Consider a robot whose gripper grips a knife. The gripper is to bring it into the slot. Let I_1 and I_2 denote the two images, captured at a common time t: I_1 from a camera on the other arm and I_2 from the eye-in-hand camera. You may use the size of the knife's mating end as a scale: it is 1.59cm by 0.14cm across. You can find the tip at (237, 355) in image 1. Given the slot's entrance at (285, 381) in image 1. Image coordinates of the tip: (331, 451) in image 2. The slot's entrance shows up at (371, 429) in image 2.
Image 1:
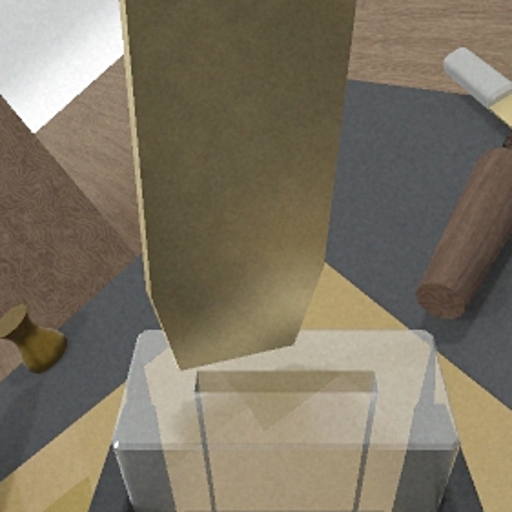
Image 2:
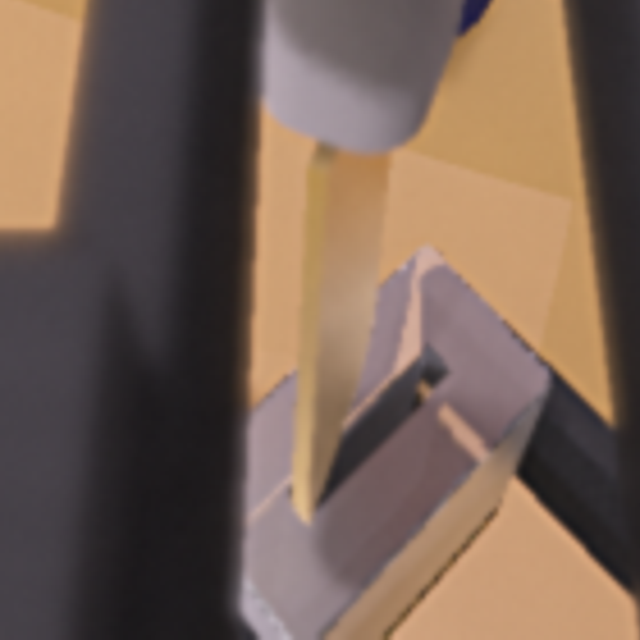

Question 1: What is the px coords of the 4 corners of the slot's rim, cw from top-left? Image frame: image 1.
(197, 371), (374, 371), (378, 392), (194, 392)
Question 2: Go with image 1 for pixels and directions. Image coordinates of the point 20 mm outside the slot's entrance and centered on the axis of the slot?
(287, 179)
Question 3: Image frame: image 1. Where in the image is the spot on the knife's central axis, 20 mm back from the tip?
(242, 125)
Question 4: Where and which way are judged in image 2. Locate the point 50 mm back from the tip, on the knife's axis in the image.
(358, 101)
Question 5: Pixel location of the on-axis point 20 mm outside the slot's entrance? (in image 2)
(390, 342)
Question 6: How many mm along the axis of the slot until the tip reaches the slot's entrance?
2.8 mm
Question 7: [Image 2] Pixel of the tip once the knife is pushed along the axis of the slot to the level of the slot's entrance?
(329, 462)
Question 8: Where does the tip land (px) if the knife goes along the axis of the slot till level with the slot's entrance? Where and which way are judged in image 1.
(239, 377)
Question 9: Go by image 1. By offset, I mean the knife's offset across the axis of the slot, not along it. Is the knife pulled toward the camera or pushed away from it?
pushed
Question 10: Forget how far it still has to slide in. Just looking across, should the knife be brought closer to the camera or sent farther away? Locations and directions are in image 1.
closer
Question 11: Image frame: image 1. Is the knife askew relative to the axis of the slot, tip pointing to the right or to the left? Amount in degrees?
left, 4.0 degrees
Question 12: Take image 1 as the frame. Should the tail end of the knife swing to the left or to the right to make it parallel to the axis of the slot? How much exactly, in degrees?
left, 4.0 degrees
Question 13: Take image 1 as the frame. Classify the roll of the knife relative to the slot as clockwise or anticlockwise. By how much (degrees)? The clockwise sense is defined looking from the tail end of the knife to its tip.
anticlockwise, 26.6 degrees
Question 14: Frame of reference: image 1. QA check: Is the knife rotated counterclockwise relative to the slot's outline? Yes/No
Yes
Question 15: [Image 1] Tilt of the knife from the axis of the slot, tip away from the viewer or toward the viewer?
toward
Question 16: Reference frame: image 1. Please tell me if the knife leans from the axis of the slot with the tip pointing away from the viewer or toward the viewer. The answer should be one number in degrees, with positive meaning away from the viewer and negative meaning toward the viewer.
-5.8
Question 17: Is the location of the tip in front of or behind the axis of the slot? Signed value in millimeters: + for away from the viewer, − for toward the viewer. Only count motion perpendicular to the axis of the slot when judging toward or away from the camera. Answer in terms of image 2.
-3.4
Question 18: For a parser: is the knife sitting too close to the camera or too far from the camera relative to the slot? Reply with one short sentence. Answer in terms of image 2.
It is too close to the camera.
